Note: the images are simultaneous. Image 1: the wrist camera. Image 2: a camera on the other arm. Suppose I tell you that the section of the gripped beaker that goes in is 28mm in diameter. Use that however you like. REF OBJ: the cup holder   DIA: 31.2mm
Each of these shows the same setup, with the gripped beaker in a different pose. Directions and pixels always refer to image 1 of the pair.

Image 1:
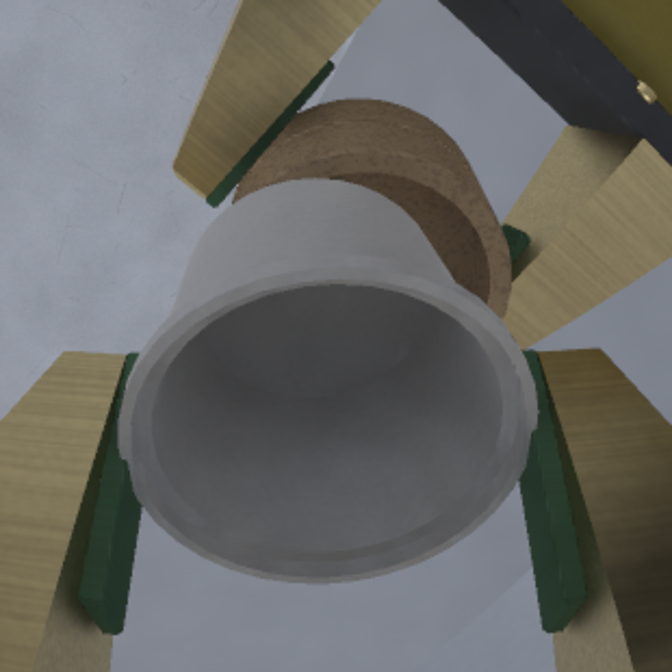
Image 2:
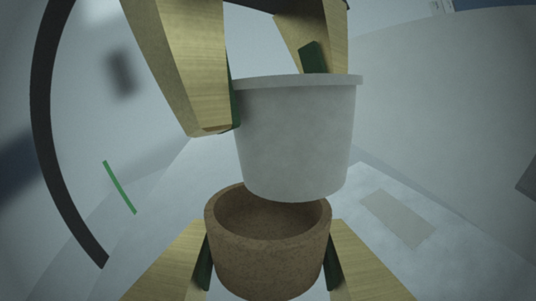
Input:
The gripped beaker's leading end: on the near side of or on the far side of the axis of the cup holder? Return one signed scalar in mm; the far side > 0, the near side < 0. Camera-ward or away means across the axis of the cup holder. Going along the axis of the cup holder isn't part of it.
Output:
-4.5

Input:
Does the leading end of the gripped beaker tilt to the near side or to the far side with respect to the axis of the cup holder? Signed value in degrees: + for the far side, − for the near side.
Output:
-1

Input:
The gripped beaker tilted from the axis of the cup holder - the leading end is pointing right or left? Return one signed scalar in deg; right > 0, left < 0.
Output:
-5

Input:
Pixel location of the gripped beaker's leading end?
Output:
(312, 297)

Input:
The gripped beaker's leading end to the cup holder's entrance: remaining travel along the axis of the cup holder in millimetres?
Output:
9.1 mm

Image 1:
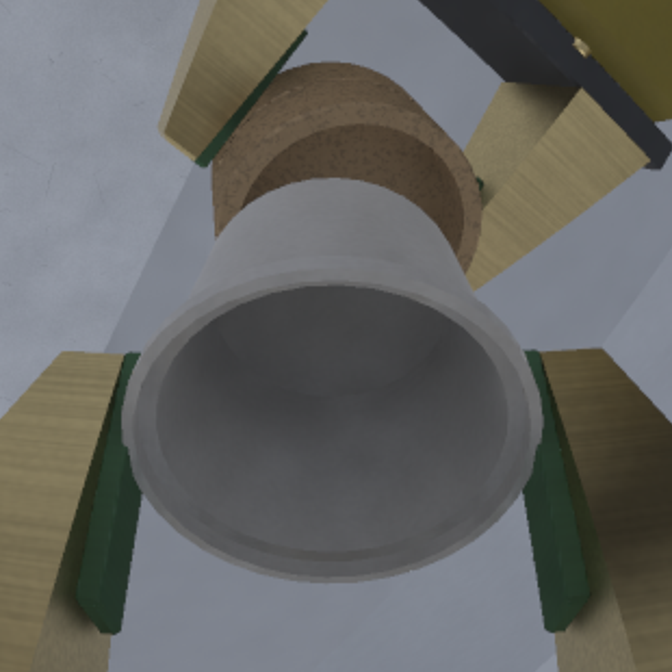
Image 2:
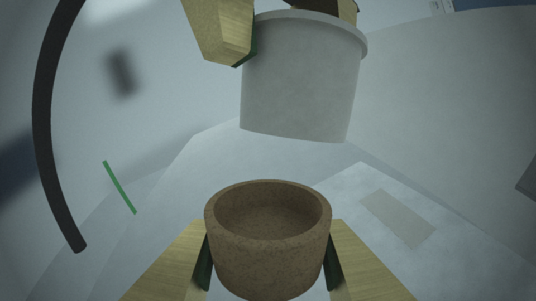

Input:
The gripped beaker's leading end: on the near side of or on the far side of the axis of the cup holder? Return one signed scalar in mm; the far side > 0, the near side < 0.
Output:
-4.5

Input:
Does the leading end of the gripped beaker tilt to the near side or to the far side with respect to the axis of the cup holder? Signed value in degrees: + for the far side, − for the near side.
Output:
3

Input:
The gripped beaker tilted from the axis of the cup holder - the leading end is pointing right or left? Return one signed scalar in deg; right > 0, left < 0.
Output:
9

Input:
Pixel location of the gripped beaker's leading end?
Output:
(331, 296)

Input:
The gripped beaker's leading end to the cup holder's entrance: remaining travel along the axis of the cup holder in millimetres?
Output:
20.3 mm

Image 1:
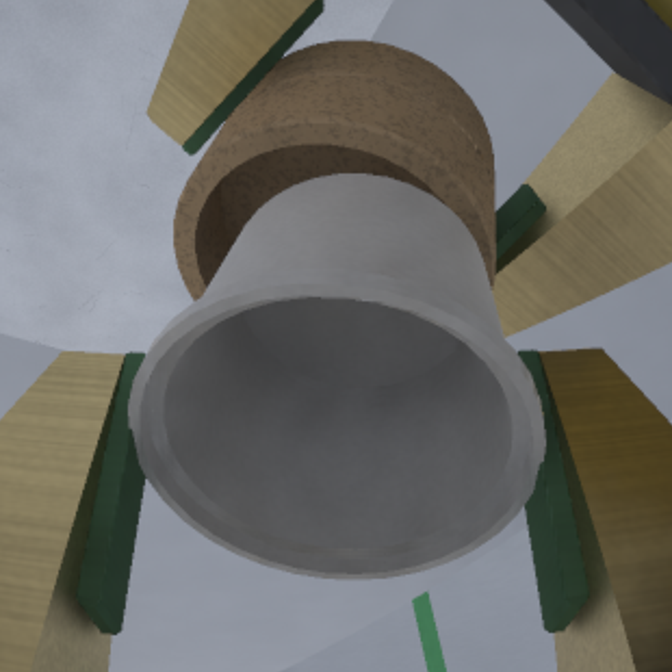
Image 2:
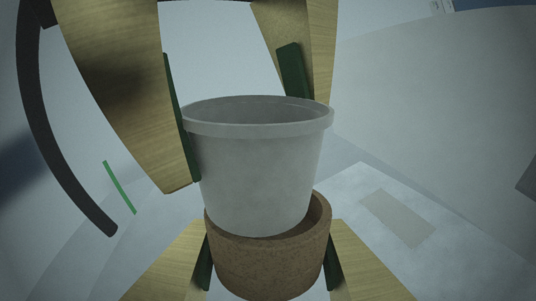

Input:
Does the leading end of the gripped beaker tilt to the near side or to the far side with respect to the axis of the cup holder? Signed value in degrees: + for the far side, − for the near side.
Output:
6

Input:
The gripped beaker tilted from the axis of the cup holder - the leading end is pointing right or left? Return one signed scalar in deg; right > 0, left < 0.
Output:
-3

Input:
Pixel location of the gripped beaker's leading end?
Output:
(356, 290)

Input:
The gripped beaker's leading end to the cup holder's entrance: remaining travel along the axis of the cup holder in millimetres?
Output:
2.6 mm

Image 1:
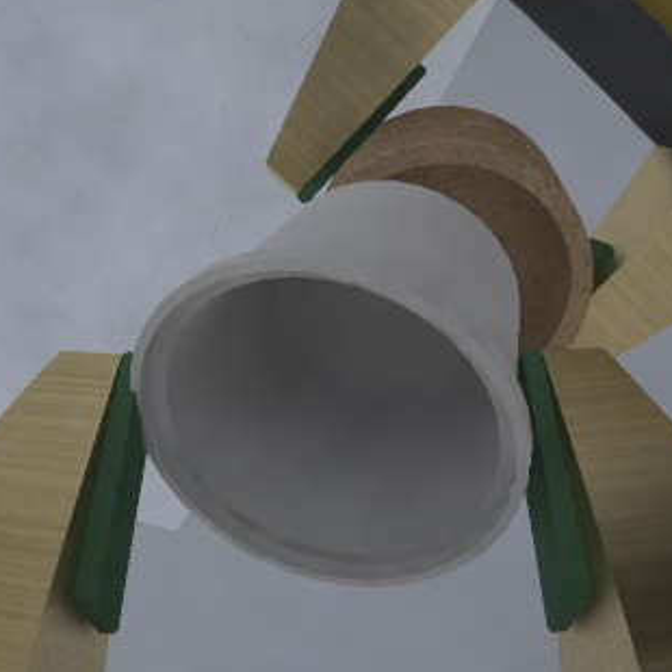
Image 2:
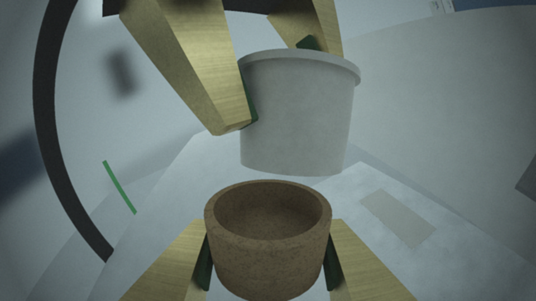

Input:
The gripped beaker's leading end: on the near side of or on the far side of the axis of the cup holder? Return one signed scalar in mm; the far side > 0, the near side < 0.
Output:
-2.7

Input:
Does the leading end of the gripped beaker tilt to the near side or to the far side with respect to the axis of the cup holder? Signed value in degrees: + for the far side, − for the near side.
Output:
-5

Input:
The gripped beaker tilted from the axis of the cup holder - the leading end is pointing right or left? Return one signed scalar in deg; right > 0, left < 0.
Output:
10

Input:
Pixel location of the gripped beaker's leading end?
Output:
(390, 301)

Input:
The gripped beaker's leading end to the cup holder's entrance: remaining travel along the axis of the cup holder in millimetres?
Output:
11.4 mm
